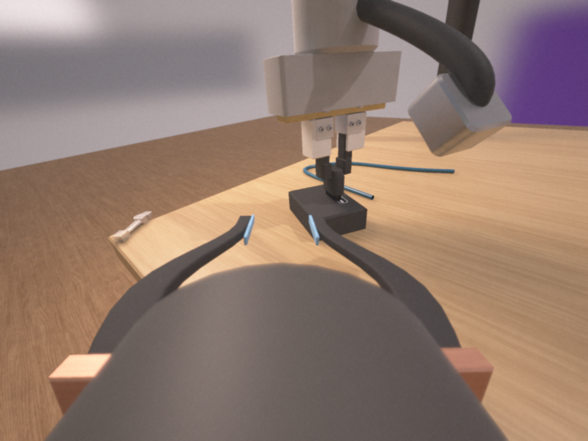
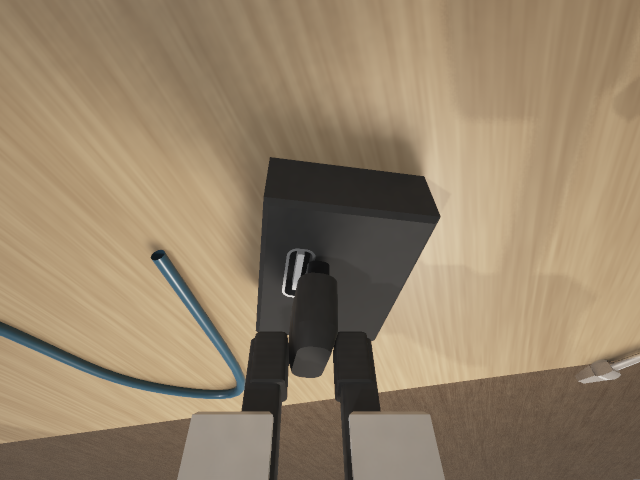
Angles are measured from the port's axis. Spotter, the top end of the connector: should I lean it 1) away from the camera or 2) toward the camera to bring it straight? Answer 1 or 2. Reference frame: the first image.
2
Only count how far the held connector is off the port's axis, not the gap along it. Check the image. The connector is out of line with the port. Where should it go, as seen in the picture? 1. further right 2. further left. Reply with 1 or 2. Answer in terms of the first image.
1
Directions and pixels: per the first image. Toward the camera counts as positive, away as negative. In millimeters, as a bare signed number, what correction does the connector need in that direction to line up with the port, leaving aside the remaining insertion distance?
-2.4
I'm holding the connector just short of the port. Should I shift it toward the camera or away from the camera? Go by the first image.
I should shift it away from the camera.
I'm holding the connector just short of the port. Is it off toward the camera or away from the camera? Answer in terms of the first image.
It's off toward the camera.
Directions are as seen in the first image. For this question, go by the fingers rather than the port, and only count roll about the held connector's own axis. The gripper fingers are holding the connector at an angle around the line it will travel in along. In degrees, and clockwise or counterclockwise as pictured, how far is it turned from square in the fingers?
9 degrees, clockwise
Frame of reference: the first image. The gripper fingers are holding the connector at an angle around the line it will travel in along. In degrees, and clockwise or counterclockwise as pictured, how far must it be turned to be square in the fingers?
9 degrees, counterclockwise
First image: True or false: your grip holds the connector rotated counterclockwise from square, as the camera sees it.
False
